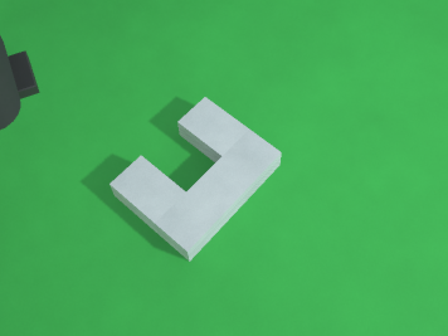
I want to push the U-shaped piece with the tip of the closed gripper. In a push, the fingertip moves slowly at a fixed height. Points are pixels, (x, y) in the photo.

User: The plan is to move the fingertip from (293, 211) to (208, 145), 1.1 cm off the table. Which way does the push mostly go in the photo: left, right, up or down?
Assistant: left

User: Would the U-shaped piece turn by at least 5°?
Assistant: Yes.
